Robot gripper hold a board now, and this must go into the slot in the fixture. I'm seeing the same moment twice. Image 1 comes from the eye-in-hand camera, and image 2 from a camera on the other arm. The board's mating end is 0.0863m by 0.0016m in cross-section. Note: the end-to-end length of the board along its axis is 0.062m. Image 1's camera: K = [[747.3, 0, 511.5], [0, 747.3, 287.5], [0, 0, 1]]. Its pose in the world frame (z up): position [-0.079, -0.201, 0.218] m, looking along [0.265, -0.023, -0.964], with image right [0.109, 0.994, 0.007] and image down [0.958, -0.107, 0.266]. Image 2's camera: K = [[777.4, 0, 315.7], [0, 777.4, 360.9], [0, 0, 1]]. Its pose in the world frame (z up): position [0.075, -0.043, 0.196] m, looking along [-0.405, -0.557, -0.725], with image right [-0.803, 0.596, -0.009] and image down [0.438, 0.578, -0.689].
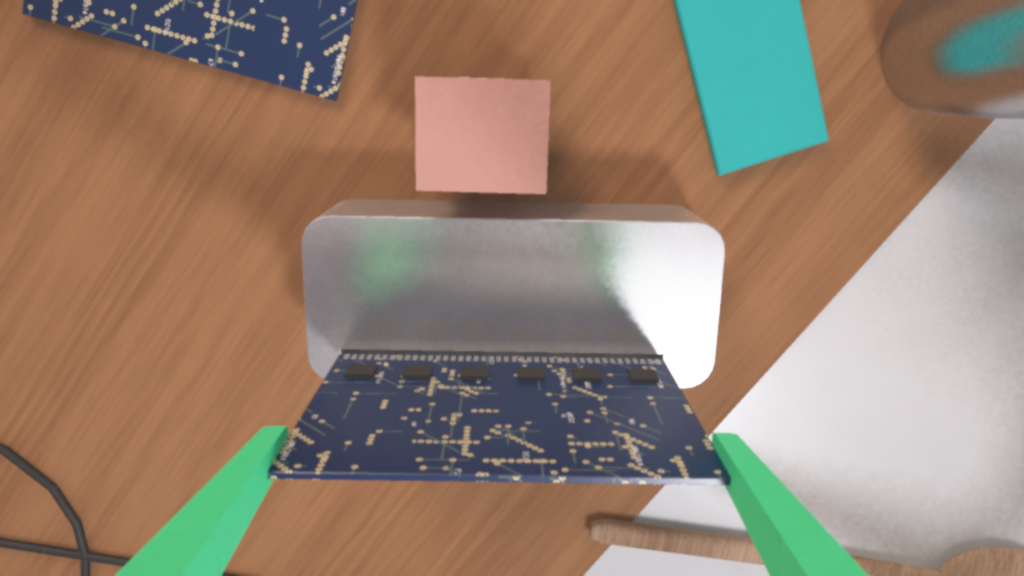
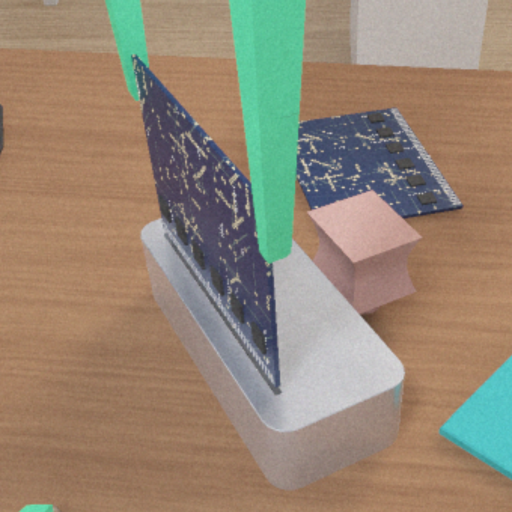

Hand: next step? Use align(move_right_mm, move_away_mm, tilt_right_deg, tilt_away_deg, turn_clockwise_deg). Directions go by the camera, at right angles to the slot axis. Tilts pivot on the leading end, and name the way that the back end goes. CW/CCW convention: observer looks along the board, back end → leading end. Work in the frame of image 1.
align(0.0, 0.0, 0, 0, 0)
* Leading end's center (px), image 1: (502, 358)
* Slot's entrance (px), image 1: (502, 355)
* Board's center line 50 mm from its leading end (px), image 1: (500, 447)
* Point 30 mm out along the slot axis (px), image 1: (501, 401)
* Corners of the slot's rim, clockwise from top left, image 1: (345, 349), (657, 354), (657, 362), (346, 357)
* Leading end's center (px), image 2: (215, 299)
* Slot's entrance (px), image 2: (216, 304)
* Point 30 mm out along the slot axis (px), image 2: (206, 228)
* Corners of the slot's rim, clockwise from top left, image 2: (164, 235), (170, 233), (280, 388), (273, 391)
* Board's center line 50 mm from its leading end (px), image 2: (196, 161)
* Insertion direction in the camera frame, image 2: [0.01, 0.69, 0.72]
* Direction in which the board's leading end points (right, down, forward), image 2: [0.01, 0.69, 0.72]
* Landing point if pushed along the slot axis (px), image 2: (216, 304)
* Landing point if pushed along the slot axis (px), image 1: (502, 355)
